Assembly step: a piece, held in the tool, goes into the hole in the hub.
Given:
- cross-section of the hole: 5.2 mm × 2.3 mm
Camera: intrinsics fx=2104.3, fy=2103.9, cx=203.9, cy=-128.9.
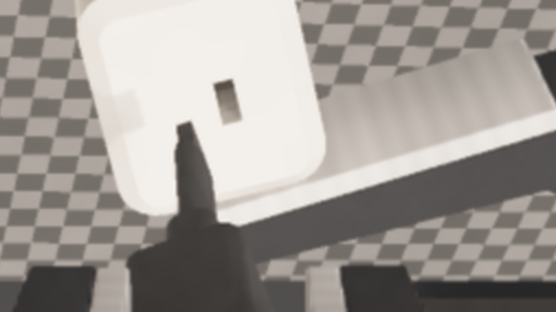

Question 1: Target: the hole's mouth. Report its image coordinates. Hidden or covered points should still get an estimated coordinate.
(227, 102)
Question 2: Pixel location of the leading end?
(191, 141)
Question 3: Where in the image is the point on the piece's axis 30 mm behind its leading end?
(203, 277)
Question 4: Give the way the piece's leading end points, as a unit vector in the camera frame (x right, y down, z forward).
[-0.04, -0.26, 0.97]
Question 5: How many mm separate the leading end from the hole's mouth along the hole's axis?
13 mm
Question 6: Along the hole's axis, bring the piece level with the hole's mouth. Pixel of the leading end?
(179, 80)
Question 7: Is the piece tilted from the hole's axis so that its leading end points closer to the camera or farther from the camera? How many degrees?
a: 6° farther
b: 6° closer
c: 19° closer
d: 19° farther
a
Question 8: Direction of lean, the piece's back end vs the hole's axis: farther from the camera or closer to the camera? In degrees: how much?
closer, 6°
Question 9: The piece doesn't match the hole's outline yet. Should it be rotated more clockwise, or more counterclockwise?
It should be rotated more clockwise.
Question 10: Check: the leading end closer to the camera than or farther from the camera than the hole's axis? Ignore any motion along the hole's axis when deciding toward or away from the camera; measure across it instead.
closer
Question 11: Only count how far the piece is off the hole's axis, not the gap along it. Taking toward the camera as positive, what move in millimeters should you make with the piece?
-4 mm
